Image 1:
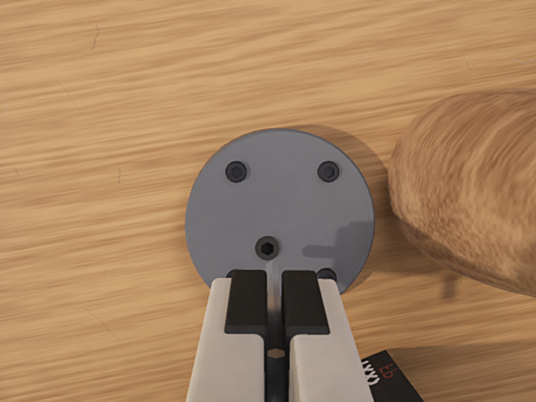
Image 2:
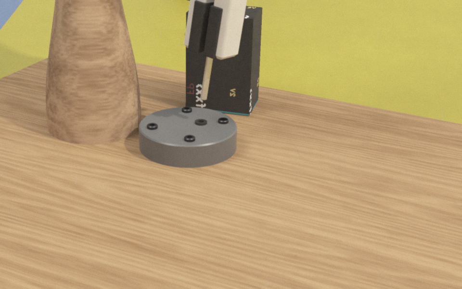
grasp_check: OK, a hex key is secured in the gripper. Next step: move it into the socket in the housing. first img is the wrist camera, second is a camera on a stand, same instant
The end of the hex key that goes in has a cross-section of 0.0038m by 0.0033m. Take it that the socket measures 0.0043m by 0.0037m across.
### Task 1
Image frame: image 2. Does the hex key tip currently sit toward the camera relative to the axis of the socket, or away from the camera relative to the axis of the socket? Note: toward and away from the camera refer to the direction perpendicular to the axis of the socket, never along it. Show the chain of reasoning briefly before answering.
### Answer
Image 2: leading end at (203, 99), socket at (200, 121)
Image 1: leading end at (271, 266), socket at (267, 248)
Let g be the gap along the axis, d the offset away from image 2's camera, and s the offset to the right in image 2
s ≈ 1.2 mm
In image 2 it looks 13.2 mm out along the axis: 0.92 g + 0.39 d = 13.2
In image 1 it looks 5.1 mm out along the axis: 0.24 g + 0.94 d + 0.23 s = 5.1
Solving: g = 13.6 mm, d = 1.6 mm
Answer: away
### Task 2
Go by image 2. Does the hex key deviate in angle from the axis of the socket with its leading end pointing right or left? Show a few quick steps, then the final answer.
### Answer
Leading end at (203, 99)
20 mm back along its center line: (208, 67)
If it were straight, that would be at (203, 67)
The difference has a component of 4.5 px right
At about 1.71 px/mm, that's 4.5 / 1.71 = 2.6 mm
Its rear end leans asin(2.6 / 20) = 7° that way, so its leading end points left
Answer: left
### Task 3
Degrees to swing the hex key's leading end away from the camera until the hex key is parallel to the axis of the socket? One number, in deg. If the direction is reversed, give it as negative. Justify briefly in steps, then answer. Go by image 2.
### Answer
Leading end at (203, 99)
20 mm back along its center line: (208, 67)
If it were straight, that would be at (203, 67)
The difference has a component of 0.4 px away from the camera
At about 0.56 px/mm, that's 0.4 / 0.56 = 0.7 mm
Its rear end leans asin(0.7 / 20) = 2° that way, so its leading end points toward the camera
Answer: 2
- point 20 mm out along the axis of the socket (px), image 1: (274, 265)
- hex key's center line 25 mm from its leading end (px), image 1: (273, 303)
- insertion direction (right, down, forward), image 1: [-0.09, -0.13, 0.99]
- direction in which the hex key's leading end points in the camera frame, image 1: [0.00, -0.23, 0.97]
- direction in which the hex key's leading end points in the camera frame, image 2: [-0.16, 0.91, 0.38]
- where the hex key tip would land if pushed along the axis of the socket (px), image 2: (203, 120)
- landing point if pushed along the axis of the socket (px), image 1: (267, 255)
